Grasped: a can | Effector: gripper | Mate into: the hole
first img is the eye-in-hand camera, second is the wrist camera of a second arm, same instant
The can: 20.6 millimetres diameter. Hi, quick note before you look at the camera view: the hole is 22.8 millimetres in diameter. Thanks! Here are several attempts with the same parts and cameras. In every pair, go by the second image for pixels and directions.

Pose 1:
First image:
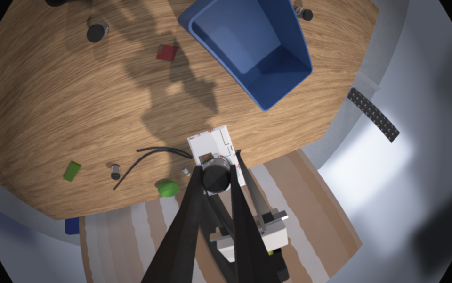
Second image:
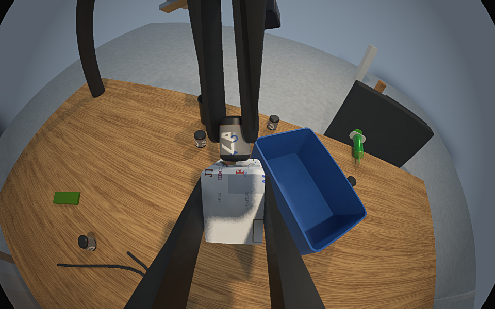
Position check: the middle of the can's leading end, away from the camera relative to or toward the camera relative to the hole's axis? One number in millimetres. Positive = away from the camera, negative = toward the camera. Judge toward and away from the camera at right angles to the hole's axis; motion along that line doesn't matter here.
-0.1

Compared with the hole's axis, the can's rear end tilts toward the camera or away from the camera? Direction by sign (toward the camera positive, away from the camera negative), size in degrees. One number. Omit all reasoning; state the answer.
0.2

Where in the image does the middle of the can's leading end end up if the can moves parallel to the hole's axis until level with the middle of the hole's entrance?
[235, 164]

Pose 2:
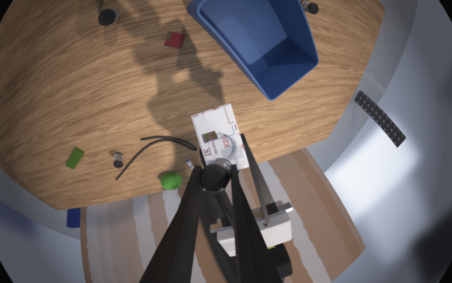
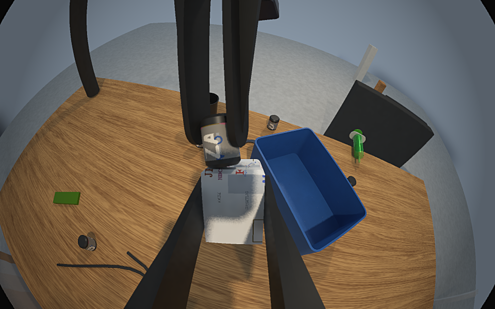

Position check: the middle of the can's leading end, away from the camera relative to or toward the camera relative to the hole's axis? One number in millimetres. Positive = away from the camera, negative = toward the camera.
-17.3

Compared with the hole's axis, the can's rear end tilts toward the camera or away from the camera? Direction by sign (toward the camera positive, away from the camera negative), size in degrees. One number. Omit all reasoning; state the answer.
-3.9

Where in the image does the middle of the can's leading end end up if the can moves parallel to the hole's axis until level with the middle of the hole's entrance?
[223, 168]

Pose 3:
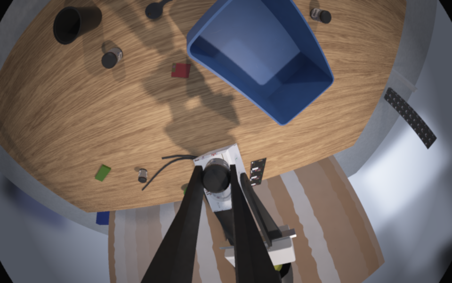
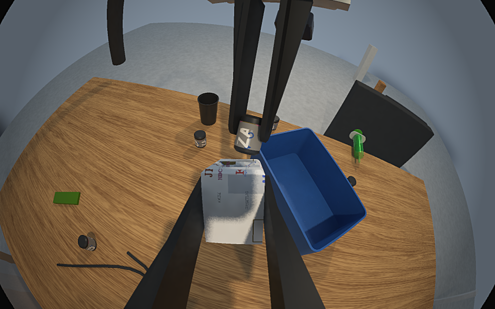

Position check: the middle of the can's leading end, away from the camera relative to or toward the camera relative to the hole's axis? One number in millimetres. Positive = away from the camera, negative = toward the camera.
19.5

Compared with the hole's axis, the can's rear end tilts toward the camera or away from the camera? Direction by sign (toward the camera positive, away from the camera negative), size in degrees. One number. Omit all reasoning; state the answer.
4.9

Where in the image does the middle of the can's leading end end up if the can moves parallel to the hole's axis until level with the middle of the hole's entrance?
[245, 160]

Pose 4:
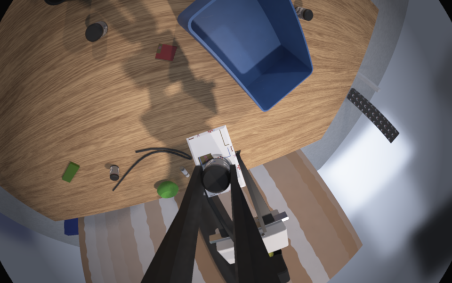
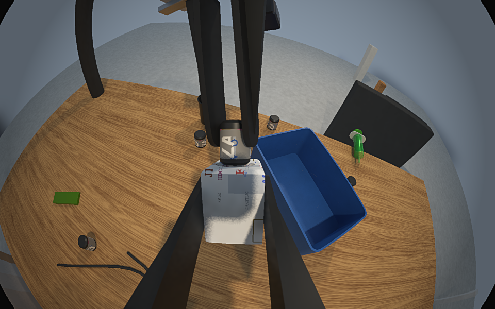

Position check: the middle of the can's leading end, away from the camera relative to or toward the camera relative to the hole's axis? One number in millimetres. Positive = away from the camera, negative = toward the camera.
0.0

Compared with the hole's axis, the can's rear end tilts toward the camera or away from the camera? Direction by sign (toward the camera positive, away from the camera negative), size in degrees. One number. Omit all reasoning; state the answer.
0.0

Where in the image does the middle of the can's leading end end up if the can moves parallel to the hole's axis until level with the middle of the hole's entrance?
[235, 164]

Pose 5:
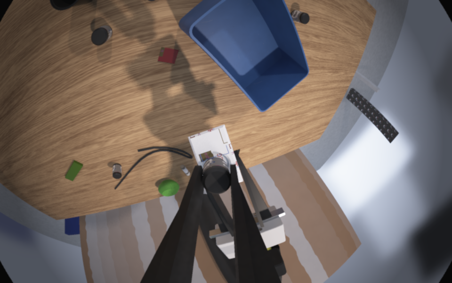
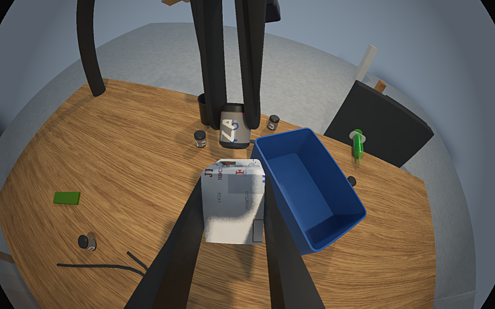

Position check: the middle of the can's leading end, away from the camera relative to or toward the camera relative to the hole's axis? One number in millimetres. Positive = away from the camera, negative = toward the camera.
0.8

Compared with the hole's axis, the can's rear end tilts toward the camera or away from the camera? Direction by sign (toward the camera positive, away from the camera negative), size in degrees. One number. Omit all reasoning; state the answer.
6.7

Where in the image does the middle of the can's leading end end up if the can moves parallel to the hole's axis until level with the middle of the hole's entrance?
[234, 163]

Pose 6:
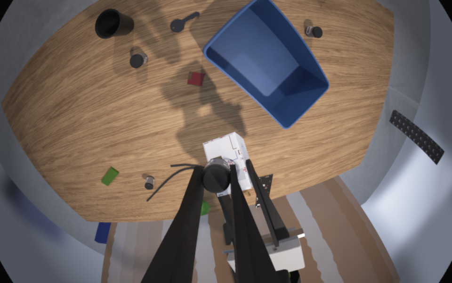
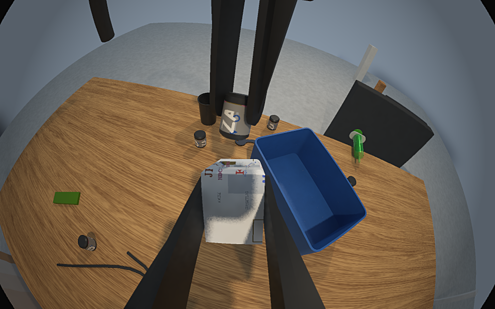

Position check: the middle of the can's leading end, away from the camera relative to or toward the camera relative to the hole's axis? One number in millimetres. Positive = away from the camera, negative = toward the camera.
2.5

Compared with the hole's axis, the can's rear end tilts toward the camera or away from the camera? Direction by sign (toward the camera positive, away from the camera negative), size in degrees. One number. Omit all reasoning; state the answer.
18.2

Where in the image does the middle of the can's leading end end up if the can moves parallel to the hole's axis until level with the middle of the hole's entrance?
[233, 163]
